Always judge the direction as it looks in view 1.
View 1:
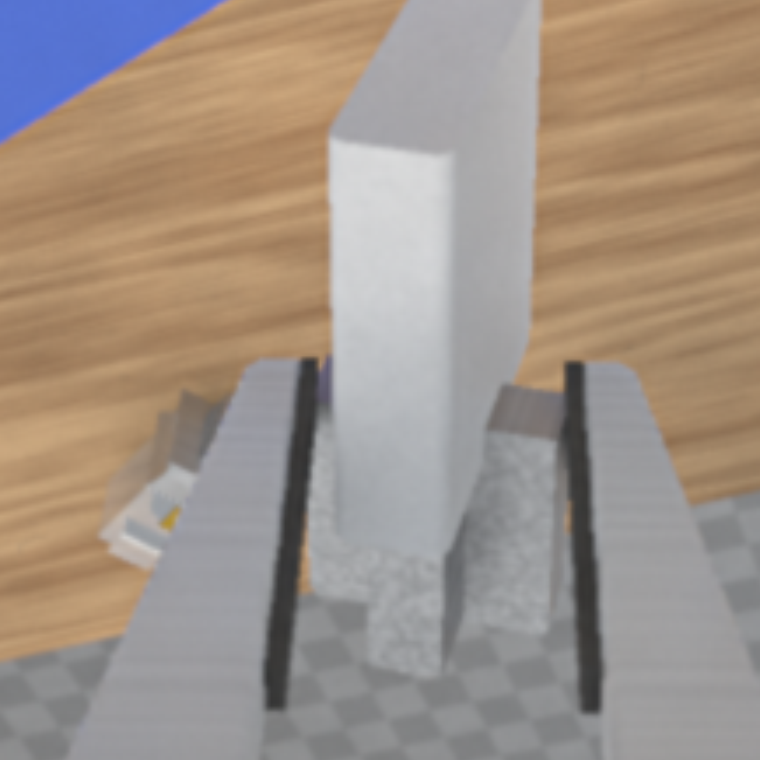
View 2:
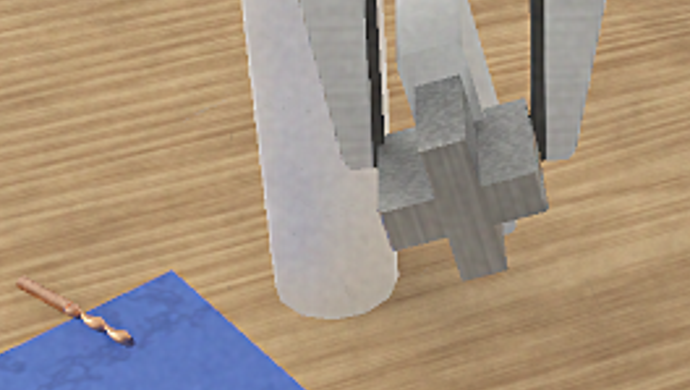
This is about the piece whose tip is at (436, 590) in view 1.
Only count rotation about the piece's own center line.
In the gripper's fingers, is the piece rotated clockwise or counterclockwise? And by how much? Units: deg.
14° clockwise
